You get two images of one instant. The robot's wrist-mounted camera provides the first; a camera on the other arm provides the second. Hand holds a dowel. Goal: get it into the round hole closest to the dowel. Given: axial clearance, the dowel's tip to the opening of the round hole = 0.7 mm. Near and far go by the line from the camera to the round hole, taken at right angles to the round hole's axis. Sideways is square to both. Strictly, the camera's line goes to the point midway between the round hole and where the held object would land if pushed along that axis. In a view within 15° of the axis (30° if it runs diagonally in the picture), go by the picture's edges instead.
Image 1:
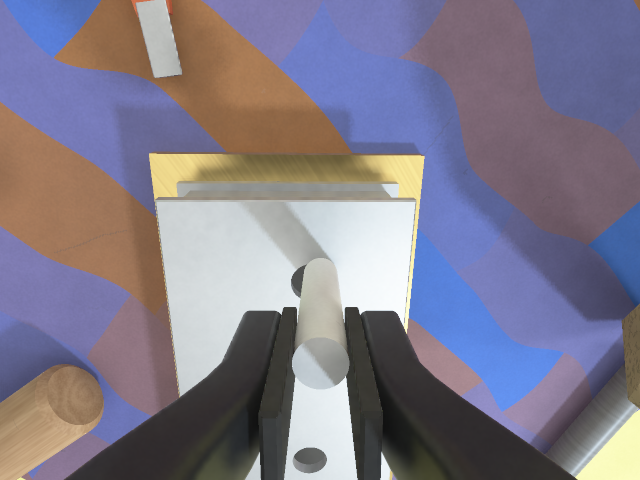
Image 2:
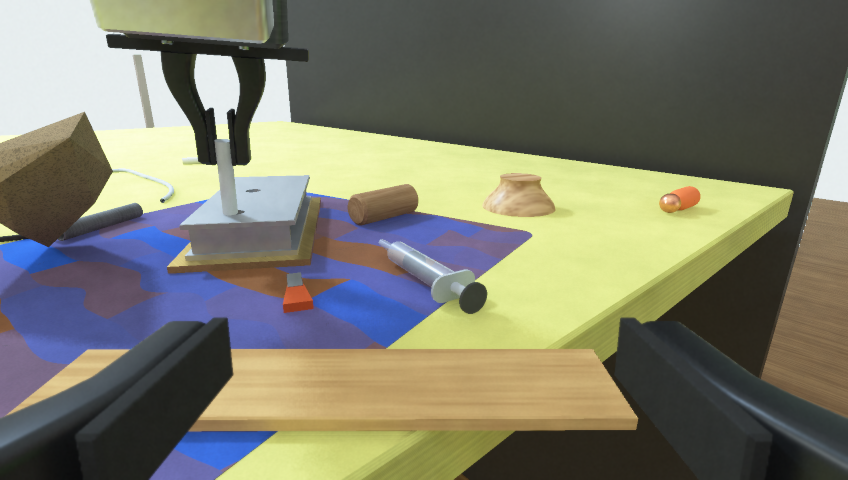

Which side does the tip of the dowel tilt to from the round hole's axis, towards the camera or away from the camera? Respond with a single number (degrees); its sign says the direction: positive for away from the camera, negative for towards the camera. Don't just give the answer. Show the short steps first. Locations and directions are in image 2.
If it were straight, the dowel would be seen about 76° from end-on
It's seen about 68° from end-on
Its rear end leans 76 - 68 = 8° towards the camera, so its tip points away from the camera
So: 8
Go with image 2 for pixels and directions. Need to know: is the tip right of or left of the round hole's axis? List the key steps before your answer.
Tip at [230, 212], round hole at [235, 212]
Gap along the axis ≈ 0.7 mm
Pushed straight in, it lands at [230, 213]
Its miss has a component of 5.2 px left
Scale that way ≈ 1.83 px/mm
Offset = 5.2 / 1.83 = 2.8 mm
So: left
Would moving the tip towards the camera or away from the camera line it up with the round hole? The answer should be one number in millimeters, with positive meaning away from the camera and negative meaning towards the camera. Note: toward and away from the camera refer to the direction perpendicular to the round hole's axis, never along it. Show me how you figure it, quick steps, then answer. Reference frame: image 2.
Image 2: tip at [230, 212], round hole at [235, 212]
Image 1: tip at [320, 274], round hole at [311, 282]
Let g be the gap along the axis, d the offset away from image 2's camera, and s the offset to the right in image 2
s ≈ -2.8 mm
In image 2 it looks 0.2 mm out along the axis: 0.97 g + 0.25 d = 0.2
In image 1 it looks -1.9 mm out along the axis: 0.44 g + 0.89 d + 0.14 s = -1.9
Solving: g = 0.7 mm, d = -2.1 mm
So: 2.1
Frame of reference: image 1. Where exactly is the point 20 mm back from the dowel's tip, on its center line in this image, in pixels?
[320, 304]
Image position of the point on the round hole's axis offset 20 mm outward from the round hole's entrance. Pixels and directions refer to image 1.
[314, 326]
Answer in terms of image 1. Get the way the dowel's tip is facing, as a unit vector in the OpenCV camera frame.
[0.00, -0.22, 0.98]
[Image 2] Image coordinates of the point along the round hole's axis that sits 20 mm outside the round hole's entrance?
[231, 179]
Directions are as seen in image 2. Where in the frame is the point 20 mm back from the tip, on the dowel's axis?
[226, 180]
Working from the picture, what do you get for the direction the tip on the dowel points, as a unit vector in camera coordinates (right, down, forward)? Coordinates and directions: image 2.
[-0.08, 0.90, 0.43]
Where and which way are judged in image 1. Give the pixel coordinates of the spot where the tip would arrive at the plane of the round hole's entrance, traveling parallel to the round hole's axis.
[320, 273]
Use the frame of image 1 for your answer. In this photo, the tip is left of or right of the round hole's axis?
right
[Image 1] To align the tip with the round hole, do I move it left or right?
left
